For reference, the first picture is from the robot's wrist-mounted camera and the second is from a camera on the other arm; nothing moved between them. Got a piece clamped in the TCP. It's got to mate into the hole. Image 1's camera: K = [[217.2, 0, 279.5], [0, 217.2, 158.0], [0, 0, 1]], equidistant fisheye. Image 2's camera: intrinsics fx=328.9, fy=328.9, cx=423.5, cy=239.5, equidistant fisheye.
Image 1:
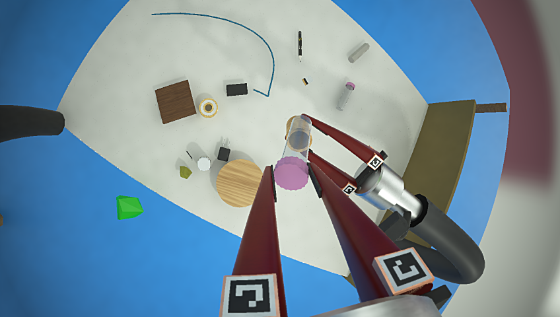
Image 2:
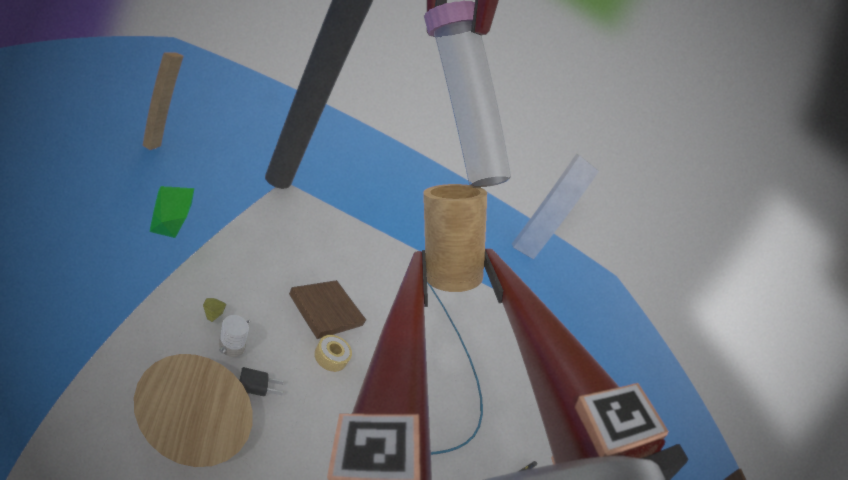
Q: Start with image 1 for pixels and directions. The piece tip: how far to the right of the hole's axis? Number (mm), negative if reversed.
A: 5.4

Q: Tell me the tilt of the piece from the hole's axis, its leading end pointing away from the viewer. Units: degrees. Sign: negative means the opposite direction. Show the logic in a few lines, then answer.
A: Leading end at (301, 123)
50 mm back along its center line: (296, 150)
If it were straight, that would be at (305, 144)
The difference has a component of 6.1 px away from the viewer
At about 1.06 px/mm, that's 6.1 / 1.06 = 5.8 mm
Its rear end leans asin(5.8 / 50) = 7° that way, so its leading end points toward the viewer
So: -7

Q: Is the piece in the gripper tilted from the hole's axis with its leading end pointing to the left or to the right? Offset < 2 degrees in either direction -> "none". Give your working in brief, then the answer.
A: Leading end at (301, 123)
50 mm back along its center line: (296, 150)
If it were straight, that would be at (305, 144)
The difference has a component of 10.1 px to the left
At about 1.19 px/mm, that's 10.1 / 1.19 = 8.5 mm
Its rear end leans asin(8.5 / 50) = 10° that way, so its leading end points to the right
So: right

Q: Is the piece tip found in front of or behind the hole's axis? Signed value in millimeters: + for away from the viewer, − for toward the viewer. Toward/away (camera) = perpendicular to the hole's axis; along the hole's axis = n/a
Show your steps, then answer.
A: Image 1: leading end at (301, 123), hole at (299, 140)
Image 2: leading end at (490, 181), hole at (455, 191)
Let g be the gap along the axis, d the offset away from image 1's camera, and s the offset to the right in image 1
s ≈ 5.4 mm
In image 1 it looks -17.3 mm out along the axis: 0.42 g + 0.91 d - 0.02 s = -17.3
In image 2 it looks 5.1 mm out along the axis: 0.96 g - 0.2 d - 0.17 s = 5.1
Solving: g = 2.1 mm, d = -19.9 mm
So: -19.9

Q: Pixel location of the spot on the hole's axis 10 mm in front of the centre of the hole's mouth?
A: (299, 144)

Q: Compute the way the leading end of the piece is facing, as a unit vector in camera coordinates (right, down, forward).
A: [0.18, -0.60, 0.78]

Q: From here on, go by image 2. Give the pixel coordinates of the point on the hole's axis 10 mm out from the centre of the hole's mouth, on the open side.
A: (455, 169)

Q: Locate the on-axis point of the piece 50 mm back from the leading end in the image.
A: (468, 78)

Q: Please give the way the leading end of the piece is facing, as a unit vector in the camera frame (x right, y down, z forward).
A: [0.23, 0.91, 0.35]

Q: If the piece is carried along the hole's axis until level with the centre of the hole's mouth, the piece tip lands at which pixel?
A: (490, 185)

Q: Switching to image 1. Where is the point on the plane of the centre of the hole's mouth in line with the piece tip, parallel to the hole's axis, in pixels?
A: (301, 122)

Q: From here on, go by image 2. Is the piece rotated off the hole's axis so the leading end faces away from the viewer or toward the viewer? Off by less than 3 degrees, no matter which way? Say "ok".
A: ok
